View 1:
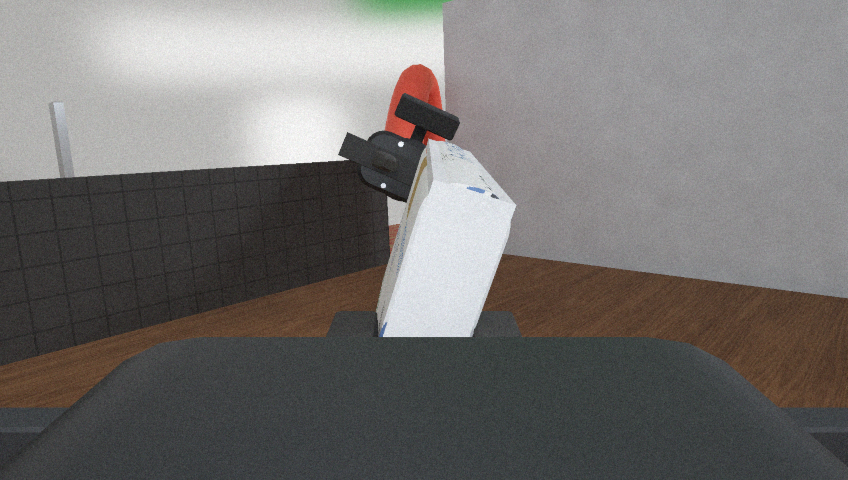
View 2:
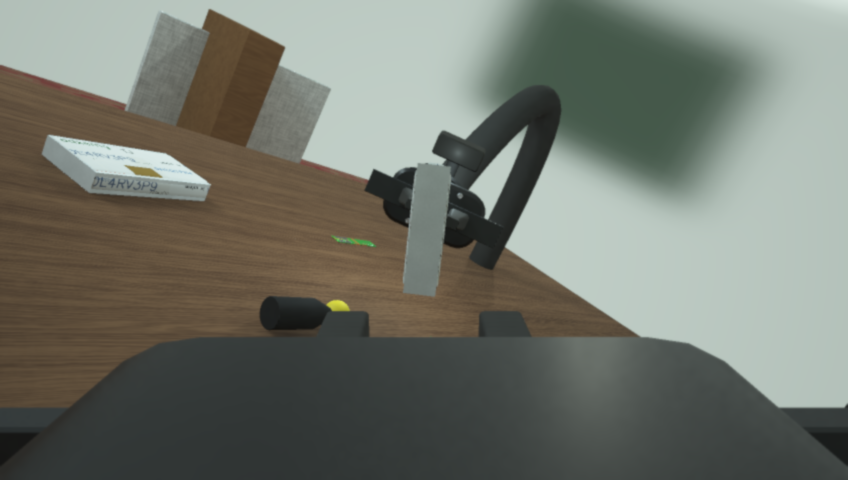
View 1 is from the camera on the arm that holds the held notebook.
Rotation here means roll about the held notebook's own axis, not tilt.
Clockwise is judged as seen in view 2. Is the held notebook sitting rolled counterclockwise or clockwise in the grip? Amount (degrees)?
Counterclockwise, 17°
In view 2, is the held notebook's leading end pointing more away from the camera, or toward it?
Toward
